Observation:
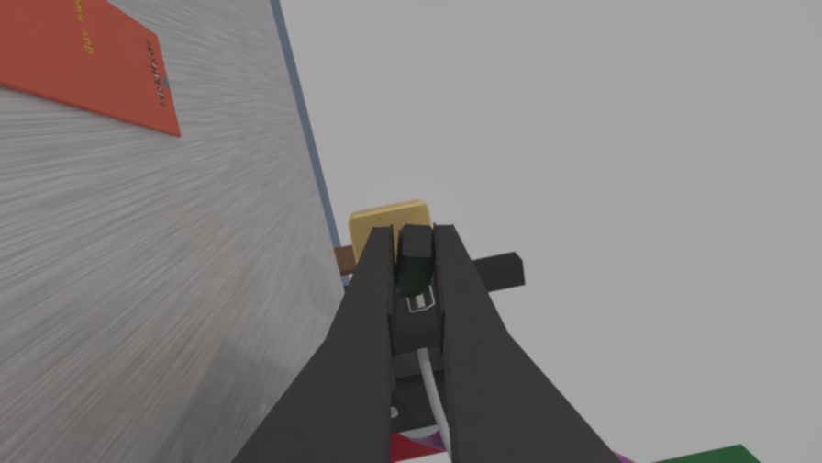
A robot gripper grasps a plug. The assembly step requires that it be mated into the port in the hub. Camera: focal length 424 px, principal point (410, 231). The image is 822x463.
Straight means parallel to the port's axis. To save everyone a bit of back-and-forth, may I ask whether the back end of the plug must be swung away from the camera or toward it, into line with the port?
Away
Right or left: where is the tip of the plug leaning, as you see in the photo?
left
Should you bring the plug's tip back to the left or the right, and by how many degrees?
The right, 3°
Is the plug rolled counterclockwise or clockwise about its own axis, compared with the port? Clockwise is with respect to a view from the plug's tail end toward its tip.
Clockwise
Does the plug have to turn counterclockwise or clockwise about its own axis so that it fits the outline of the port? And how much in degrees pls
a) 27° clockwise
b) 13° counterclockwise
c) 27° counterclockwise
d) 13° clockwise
b
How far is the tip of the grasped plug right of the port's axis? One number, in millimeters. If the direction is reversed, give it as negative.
-3.2
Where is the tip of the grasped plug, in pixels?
(410, 285)
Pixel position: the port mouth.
(420, 297)
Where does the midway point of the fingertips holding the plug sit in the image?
(413, 245)
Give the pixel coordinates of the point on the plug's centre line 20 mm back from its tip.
(414, 261)
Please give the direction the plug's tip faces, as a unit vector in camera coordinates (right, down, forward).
[-0.05, 0.45, 0.89]
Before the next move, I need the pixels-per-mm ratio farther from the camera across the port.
2.8
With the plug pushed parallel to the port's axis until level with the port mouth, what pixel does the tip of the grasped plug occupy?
(410, 297)
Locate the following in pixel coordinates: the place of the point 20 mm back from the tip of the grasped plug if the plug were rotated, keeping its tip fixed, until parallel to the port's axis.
(410, 257)
